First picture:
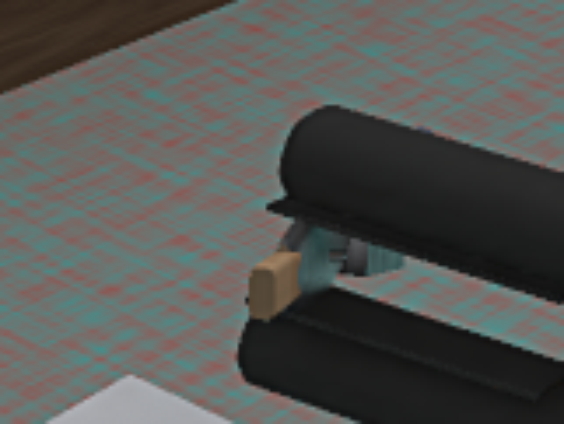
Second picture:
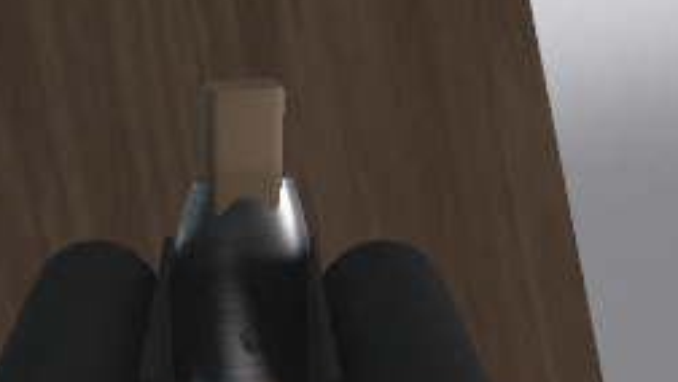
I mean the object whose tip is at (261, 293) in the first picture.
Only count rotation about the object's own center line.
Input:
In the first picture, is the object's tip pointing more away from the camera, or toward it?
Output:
toward

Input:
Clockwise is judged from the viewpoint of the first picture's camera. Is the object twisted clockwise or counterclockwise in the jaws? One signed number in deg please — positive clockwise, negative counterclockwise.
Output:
-11

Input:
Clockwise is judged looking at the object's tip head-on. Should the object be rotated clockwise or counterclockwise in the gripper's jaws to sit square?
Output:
clockwise

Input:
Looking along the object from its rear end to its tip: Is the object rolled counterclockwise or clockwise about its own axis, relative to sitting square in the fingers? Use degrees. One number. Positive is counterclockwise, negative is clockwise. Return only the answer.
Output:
-11
